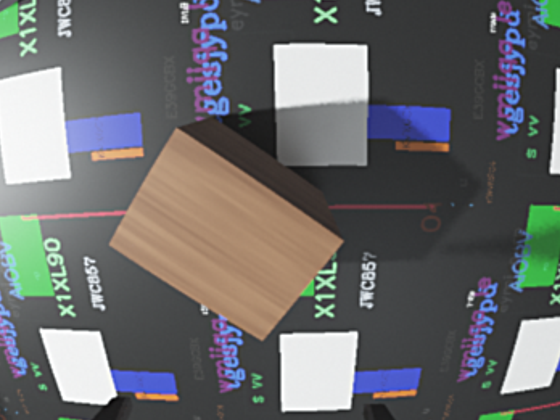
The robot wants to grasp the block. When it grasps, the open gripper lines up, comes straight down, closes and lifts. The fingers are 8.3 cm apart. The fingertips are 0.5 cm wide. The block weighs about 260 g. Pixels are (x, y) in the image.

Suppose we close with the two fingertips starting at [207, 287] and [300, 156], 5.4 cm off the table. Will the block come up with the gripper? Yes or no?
Yes
